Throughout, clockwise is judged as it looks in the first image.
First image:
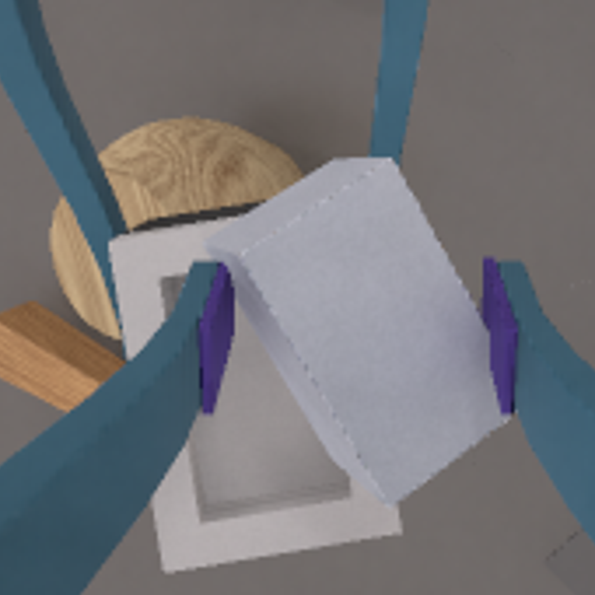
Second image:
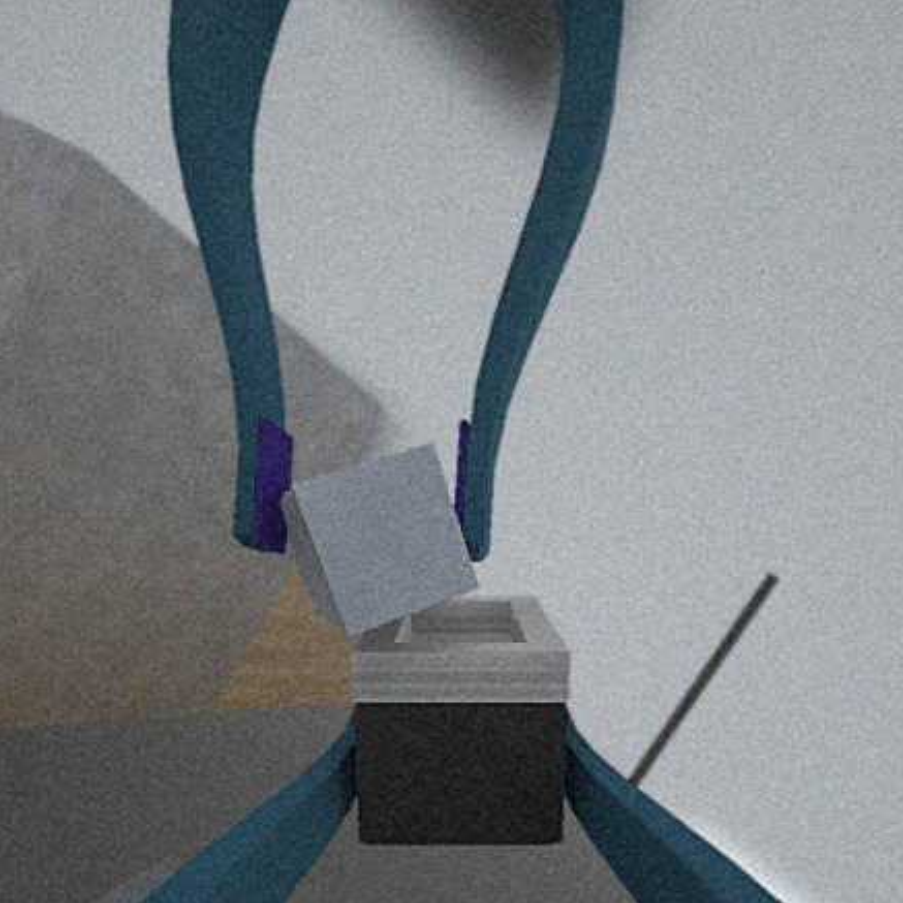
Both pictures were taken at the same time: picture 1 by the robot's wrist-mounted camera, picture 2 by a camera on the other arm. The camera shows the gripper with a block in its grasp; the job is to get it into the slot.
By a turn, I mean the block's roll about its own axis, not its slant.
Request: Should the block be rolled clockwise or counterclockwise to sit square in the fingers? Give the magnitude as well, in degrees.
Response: 31° clockwise
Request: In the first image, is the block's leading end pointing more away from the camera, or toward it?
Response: away
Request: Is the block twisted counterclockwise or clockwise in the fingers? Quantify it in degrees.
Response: 31° counterclockwise
